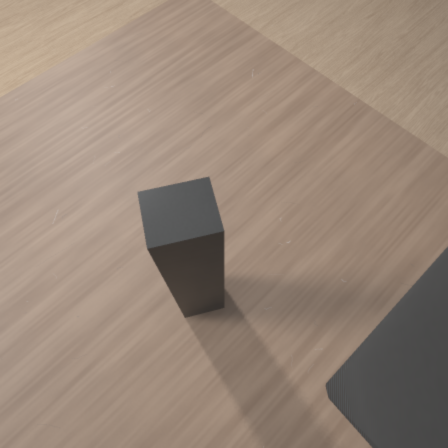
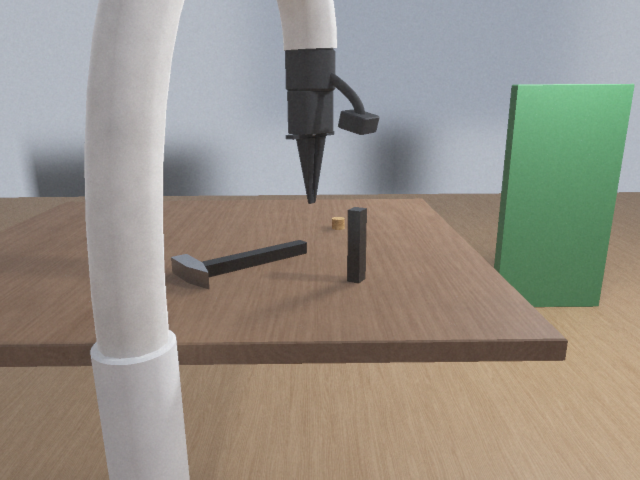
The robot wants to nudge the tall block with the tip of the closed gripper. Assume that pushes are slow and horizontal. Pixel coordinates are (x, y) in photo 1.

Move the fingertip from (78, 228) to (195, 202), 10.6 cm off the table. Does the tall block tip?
Yes
